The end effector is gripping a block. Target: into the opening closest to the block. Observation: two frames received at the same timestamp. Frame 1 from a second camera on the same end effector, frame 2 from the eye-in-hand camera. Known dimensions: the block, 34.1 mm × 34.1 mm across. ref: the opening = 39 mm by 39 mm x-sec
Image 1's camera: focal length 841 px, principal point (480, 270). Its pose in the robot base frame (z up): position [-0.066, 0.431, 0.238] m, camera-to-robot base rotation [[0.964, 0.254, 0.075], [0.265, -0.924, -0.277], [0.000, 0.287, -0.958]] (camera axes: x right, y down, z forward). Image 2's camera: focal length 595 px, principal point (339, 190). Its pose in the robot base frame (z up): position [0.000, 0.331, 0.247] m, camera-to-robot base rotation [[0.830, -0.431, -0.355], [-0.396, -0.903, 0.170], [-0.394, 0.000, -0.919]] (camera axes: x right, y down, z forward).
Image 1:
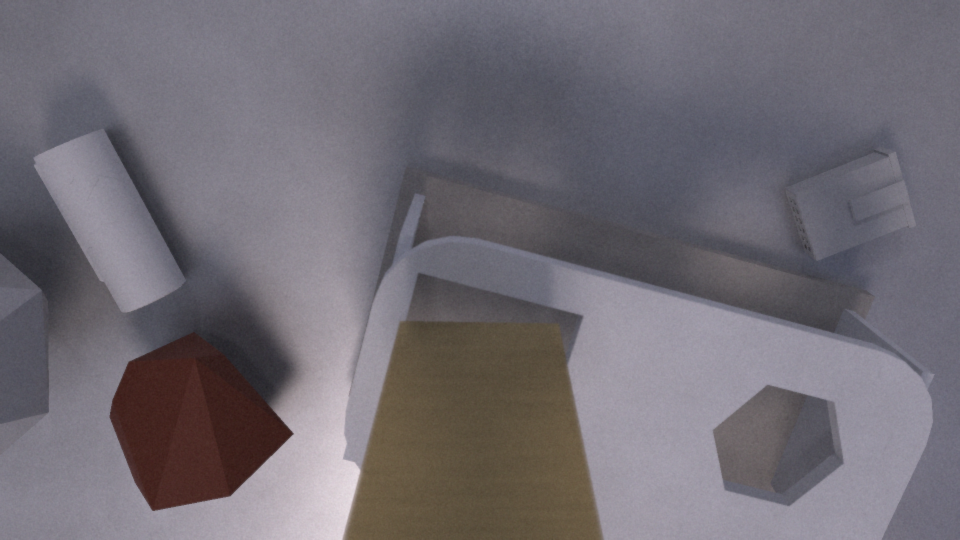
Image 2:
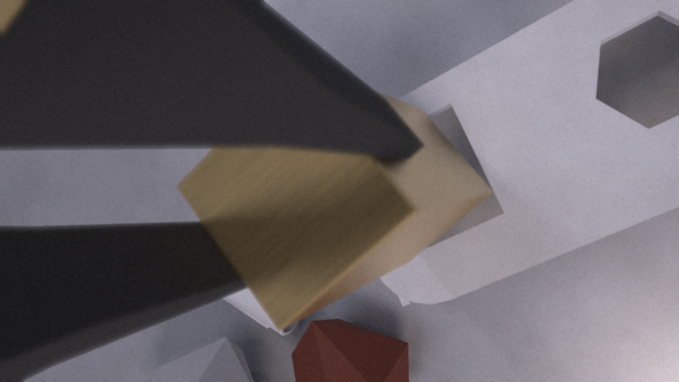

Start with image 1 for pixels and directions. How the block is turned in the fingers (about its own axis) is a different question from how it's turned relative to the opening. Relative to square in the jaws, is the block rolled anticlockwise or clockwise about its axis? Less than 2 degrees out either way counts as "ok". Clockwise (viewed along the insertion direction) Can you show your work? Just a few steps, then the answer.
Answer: Across its tip, its midline runs from (404, 391) to (552, 393)
Square in the fingers, that would run from (404, 391) to (552, 393)
So it's rolled about 0°
Final answer: ok
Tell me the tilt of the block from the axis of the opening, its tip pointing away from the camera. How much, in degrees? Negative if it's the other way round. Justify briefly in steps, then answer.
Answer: Tip at (478, 392)
50 mm back along its center line: (474, 531)
If it were straight, that would be at (477, 521)
The difference has a component of 9.7 px further from the camera
At about 5.27 px/mm, that's 9.7 / 5.27 = 1.8 mm
Its back end leans asin(1.8 / 50) = 2° that way, so its tip points nearer to the camera
Final answer: -2
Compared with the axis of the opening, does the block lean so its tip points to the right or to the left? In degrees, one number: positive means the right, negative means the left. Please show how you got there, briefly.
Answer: Tip at (478, 392)
50 mm back along its center line: (474, 531)
If it were straight, that would be at (477, 521)
The difference has a component of 2.7 px to the left
At about 6.05 px/mm, that's 2.7 / 6.05 = 0.4 mm
Its back end leans asin(0.4 / 50) = 0° that way
Final answer: 0
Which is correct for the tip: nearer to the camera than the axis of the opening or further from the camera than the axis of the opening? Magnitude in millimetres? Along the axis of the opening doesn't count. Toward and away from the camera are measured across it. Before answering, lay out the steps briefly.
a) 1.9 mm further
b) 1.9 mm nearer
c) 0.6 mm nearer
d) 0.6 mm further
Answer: Image 1: tip at (478, 392), opening at (478, 370)
Image 2: tip at (415, 185), opening at (422, 184)
Let g be the gap along the axis, d the offset away from image 1's camera, and s the offset to the right in image 1
s ≈ -0.1 mm
In image 1 it looks 4.7 mm out along the axis: 0.4 g + 0.92 d = 4.7
In image 2 it looks 2.4 mm out along the axis: 0.26 g - 0.66 d - 0.7 s = 2.4
Solving: g = 10.4 mm, d = 0.6 mm
Final answer: d
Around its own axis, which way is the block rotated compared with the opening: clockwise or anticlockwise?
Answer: Anticlockwise
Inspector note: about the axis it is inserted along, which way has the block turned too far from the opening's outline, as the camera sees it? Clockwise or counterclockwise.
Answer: counterclockwise
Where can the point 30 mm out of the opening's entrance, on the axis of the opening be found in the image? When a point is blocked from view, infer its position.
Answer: (478, 431)
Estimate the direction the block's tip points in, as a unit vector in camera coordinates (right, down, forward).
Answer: [0.01, -0.32, 0.95]
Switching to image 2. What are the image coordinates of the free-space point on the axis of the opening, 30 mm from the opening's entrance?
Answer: (394, 182)
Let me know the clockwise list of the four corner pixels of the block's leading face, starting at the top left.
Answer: (345, 179), (420, 110), (491, 192), (409, 259)
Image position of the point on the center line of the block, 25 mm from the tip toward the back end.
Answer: (391, 187)
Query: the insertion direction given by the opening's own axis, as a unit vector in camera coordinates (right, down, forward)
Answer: [0.39, 0.00, 0.92]
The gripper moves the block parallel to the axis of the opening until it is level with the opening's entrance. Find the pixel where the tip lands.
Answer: (423, 185)
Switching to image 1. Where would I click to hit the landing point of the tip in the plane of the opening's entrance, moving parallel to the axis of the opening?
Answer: (478, 373)
